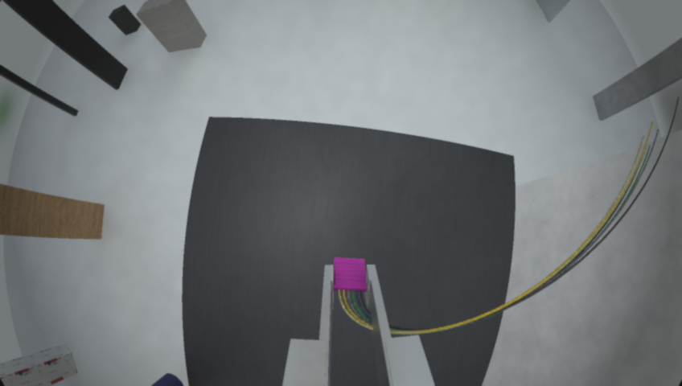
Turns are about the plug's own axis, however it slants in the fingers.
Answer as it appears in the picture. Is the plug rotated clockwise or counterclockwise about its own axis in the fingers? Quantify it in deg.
Clockwise, 9 deg
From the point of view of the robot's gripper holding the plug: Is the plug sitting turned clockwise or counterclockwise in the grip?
Clockwise
